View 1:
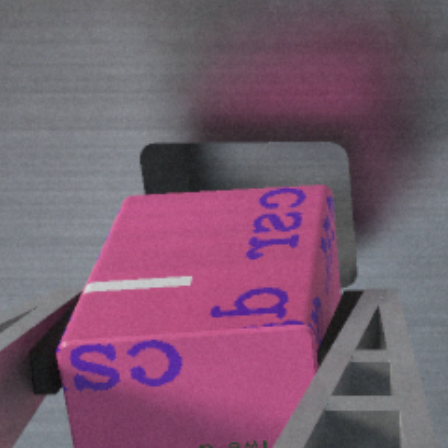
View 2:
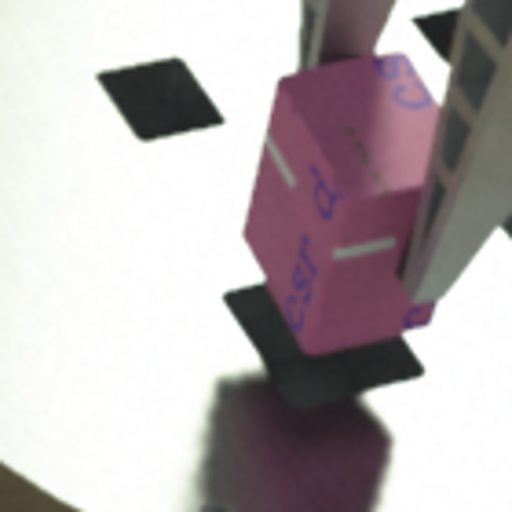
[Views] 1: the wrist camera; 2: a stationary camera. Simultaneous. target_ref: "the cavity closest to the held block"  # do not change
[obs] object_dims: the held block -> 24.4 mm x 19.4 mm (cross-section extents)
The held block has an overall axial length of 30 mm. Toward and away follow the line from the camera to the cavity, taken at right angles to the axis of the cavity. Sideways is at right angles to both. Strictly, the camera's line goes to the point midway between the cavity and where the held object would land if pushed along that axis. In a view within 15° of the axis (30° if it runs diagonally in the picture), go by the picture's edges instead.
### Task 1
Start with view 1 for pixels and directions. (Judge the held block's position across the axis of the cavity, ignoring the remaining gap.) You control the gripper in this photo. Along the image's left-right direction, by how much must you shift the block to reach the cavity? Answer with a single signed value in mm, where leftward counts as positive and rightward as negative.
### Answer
+0.7 mm

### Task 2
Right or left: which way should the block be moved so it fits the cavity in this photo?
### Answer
left

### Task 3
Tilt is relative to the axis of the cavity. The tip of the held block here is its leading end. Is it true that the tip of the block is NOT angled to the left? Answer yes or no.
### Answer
no

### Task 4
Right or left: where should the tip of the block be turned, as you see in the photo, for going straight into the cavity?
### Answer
right

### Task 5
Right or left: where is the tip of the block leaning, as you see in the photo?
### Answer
left
